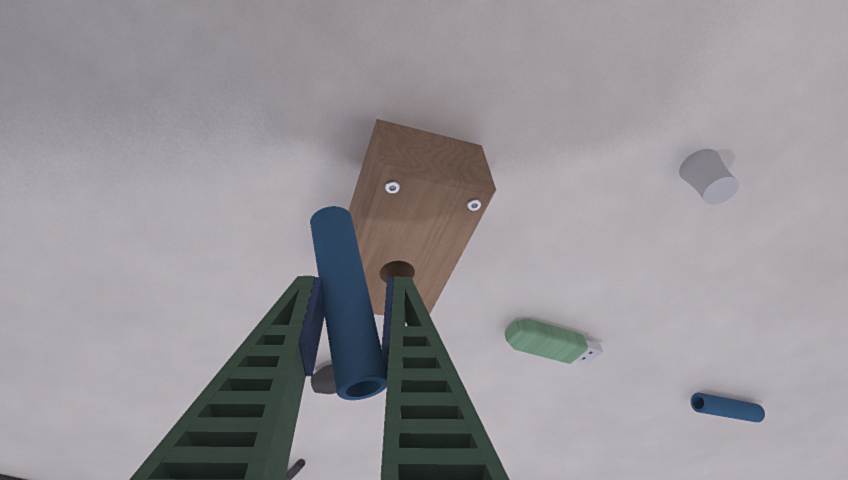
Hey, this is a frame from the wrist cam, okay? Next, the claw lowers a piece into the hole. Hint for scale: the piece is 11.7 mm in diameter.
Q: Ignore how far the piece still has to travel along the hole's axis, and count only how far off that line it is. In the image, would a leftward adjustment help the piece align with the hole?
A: No

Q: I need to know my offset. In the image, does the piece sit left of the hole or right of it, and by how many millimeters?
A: Left of it, 20.0 mm

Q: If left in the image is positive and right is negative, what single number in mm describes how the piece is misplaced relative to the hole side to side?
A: +20.0 mm

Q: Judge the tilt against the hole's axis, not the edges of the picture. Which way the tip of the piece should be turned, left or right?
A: It should be turned to the right.

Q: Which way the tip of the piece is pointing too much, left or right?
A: It points too much to the left.

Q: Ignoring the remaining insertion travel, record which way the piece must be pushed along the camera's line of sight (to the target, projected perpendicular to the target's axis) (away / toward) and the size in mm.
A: Away, 31.0 mm

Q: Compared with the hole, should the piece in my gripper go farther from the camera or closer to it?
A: It should go farther from the camera.

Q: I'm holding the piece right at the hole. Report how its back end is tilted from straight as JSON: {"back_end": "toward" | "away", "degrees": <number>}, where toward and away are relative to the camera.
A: {"back_end": "away", "degrees": 7}

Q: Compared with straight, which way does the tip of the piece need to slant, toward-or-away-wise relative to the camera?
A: Away from the camera
